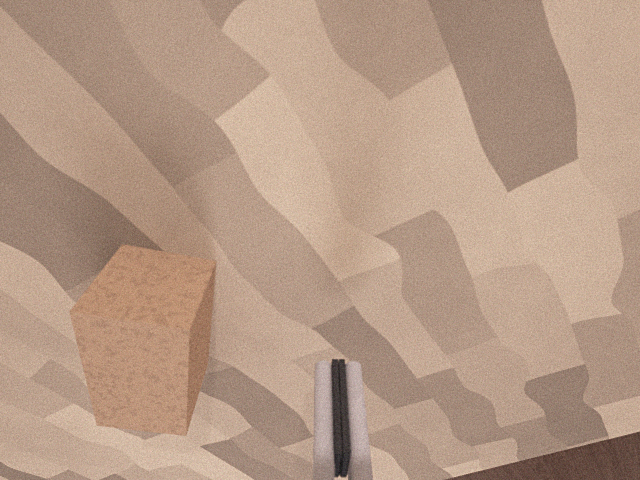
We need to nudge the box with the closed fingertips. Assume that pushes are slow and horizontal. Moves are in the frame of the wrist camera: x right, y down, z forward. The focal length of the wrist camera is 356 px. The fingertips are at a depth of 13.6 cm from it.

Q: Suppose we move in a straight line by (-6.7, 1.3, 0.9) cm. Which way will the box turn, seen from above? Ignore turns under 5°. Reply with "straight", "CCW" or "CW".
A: CW
